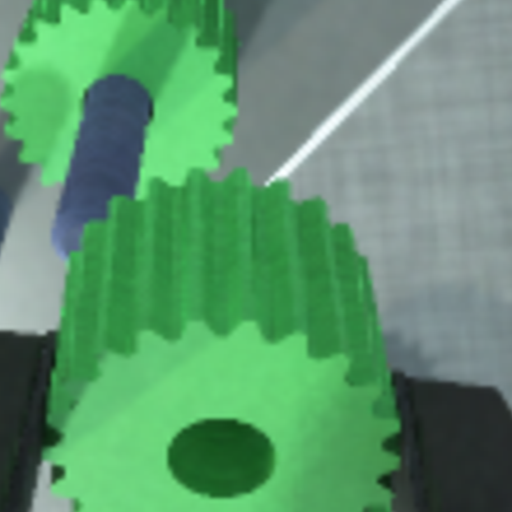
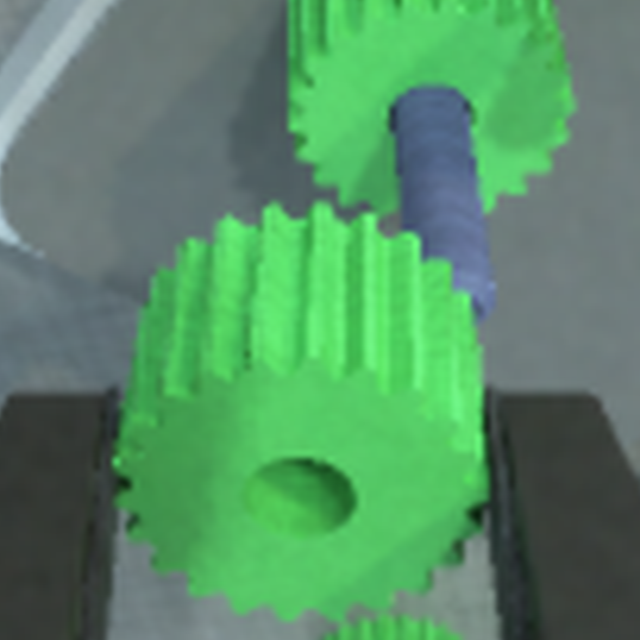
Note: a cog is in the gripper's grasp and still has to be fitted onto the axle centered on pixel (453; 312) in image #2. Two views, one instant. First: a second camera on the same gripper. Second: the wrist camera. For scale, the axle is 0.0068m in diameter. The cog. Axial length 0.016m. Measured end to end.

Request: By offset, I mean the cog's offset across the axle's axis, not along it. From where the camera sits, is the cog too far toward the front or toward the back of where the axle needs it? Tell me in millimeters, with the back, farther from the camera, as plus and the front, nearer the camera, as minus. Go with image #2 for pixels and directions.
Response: -1.6 mm
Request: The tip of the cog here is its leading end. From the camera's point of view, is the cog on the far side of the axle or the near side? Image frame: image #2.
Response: The near side
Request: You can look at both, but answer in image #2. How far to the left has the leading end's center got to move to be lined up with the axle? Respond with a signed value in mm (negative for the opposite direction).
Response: -11.1
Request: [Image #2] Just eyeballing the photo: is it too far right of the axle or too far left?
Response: It's too far left.
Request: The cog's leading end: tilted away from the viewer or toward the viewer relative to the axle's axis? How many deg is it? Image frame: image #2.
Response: 5° away
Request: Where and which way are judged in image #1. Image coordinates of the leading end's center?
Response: (217, 291)
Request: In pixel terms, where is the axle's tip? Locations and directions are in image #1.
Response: (88, 246)
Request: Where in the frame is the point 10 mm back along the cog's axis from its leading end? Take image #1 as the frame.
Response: (219, 389)
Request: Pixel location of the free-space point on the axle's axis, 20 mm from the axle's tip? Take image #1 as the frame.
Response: (51, 422)
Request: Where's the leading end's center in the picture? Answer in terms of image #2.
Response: (308, 338)
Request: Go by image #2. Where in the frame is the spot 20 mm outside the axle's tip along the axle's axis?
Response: (478, 526)
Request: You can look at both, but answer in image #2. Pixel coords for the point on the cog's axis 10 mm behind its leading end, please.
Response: (302, 433)
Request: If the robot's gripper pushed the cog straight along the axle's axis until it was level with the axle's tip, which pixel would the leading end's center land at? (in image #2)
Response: (307, 307)
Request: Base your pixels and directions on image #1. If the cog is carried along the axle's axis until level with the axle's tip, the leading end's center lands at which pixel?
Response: (218, 266)
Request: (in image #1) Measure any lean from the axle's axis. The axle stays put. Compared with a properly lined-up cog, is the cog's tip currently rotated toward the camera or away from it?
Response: The tip is rotated 5° toward the camera.
